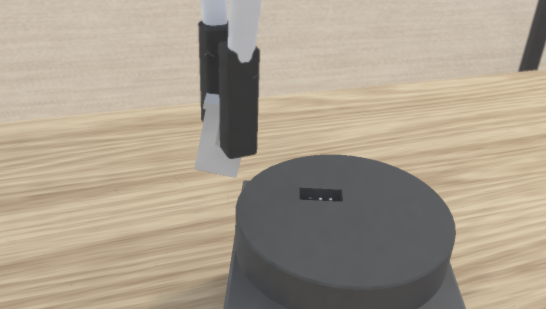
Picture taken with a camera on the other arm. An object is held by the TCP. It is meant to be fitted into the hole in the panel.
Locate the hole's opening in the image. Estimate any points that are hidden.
(320,194)
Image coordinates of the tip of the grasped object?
(216,169)
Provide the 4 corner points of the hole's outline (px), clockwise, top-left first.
(298,187), (341,189), (342,201), (298,199)
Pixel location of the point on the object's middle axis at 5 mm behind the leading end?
(219,154)
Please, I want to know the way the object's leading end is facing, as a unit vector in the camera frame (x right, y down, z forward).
[-0.27, 0.83, 0.48]
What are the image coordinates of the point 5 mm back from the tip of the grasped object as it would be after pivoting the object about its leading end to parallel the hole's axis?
(216,154)
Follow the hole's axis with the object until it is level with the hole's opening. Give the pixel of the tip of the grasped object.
(216,181)
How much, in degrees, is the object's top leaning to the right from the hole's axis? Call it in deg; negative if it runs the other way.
11
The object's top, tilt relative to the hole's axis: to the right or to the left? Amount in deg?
11° right
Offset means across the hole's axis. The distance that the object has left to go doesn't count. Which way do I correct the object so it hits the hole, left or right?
right
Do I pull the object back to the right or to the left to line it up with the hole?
right
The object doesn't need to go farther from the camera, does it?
No, it doesn't.
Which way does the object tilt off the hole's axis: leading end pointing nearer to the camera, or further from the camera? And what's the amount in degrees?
0°
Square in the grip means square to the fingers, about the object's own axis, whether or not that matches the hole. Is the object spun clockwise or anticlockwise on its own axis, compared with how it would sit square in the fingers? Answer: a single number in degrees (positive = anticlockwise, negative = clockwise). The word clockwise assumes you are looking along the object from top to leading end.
-25
